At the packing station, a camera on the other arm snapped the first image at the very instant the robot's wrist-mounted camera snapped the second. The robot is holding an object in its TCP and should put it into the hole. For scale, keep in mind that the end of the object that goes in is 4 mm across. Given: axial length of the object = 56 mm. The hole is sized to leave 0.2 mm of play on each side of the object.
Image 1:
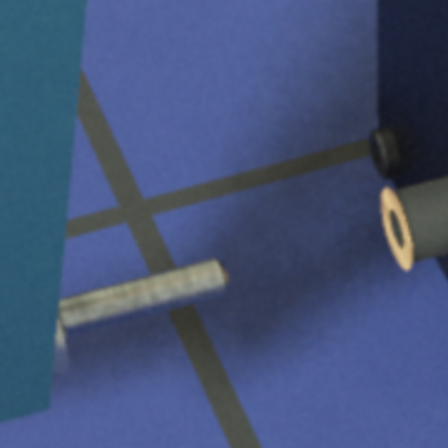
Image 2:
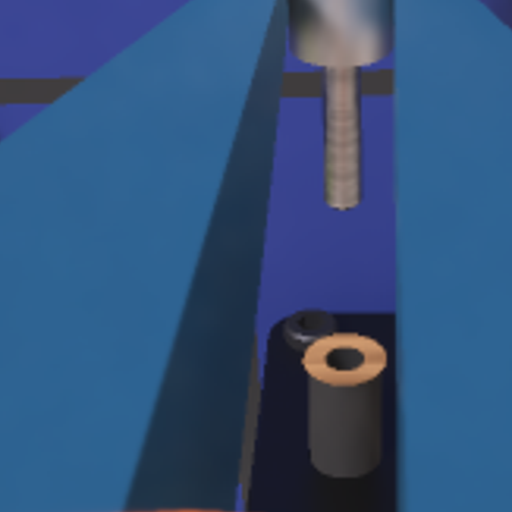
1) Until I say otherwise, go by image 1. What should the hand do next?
It's lined up and straight, so slide it straight in.
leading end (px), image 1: (225, 274)
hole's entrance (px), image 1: (397, 228)
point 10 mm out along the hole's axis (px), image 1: (308, 252)
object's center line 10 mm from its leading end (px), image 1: (131, 299)
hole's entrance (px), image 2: (344, 359)
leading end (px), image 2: (343, 203)
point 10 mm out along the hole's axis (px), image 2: (344, 279)
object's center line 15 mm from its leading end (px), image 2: (341, 72)
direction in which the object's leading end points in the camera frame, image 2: [0.00, 0.94, 0.34]
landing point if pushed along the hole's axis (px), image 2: (344, 359)
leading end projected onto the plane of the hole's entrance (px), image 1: (397, 228)
